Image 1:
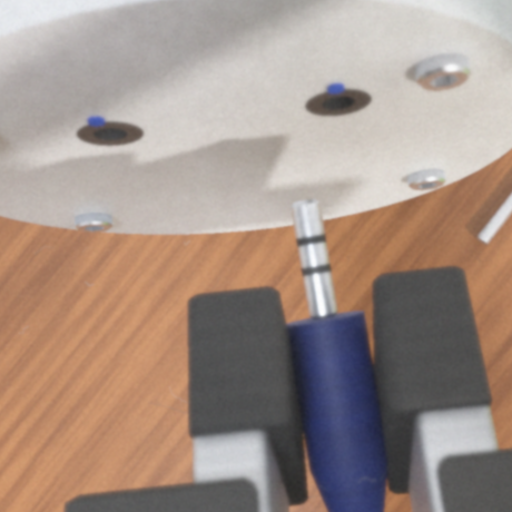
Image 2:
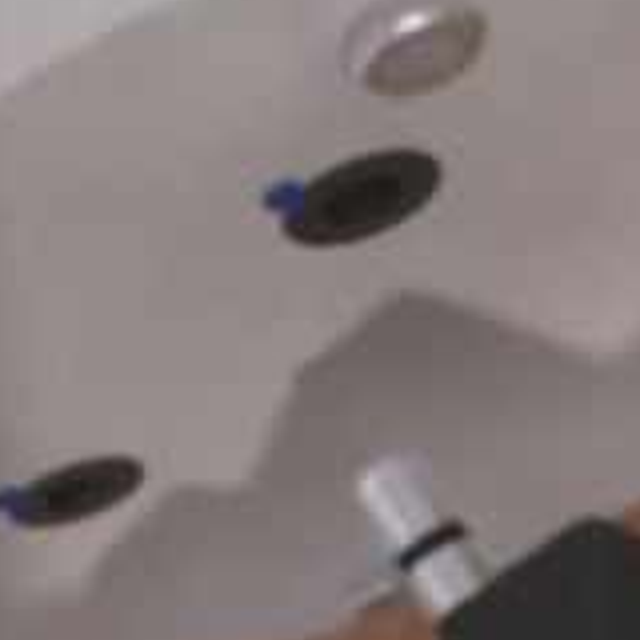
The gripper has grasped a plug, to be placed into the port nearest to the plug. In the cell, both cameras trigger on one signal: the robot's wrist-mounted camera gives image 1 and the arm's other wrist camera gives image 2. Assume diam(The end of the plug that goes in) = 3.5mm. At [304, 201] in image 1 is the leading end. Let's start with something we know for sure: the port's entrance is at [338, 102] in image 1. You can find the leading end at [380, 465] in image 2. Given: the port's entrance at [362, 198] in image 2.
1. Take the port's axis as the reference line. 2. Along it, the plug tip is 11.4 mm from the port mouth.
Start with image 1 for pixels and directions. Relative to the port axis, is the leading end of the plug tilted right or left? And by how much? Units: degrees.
left, 3°
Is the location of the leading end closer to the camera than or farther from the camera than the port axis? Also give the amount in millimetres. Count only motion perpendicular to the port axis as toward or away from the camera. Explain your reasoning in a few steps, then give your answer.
Image 1: leading end at [304, 201], port at [338, 102]
Image 2: leading end at [380, 465], port at [362, 198]
Let g be the gap along the axis, d the offset away from image 1's camera, and s the offset to the right in image 1
s ≈ -5.3 mm
In image 1 it looks 10.6 mm out along the axis: 0.93 g + 0.38 d + 0.01 s = 10.6
In image 2 it looks -3.9 mm across the axis (right is positive): 0.63 d + 0.77 s = -3.9
Solving: g = 11.3 mm, d = 0.3 mm
Answer: farther, 0.3 mm
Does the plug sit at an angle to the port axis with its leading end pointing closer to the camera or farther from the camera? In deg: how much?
closer, 11°
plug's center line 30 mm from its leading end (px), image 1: [346, 448]
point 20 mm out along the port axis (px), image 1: [357, 267]
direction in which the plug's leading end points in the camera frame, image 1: [-0.17, -0.98, -0.08]
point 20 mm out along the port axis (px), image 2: [518, 577]
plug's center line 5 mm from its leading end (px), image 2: [436, 555]
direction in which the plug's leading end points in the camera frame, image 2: [-0.53, -0.84, 0.10]
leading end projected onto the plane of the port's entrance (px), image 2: [300, 261]
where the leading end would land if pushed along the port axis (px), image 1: [294, 108]
